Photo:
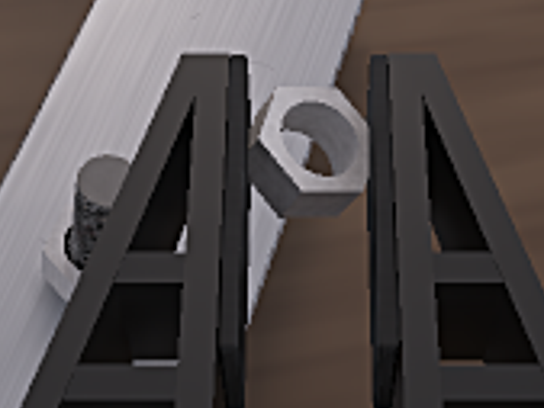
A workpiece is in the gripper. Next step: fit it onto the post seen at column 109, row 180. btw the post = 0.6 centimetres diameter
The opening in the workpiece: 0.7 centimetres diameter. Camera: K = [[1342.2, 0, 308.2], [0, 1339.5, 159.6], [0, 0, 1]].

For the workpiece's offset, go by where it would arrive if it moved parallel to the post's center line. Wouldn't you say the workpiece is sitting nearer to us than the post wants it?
Yes

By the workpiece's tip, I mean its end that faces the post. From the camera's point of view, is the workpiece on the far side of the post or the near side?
The near side

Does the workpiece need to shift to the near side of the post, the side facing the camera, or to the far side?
far

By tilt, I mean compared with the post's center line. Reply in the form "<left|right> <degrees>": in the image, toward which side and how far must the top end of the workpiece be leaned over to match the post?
left 13

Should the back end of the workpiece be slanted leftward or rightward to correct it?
It should be slanted leftward.

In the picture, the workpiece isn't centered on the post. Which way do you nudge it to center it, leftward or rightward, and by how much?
Leftward, 15.4 mm

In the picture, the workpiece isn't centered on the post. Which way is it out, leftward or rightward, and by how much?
Rightward, 15.4 mm
